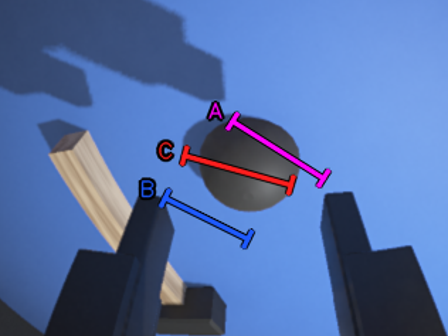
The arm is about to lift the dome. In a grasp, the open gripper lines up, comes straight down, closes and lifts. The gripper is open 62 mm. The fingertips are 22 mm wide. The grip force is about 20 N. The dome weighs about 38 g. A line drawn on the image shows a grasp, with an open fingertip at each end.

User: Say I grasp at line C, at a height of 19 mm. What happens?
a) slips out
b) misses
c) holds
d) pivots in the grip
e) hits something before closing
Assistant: e
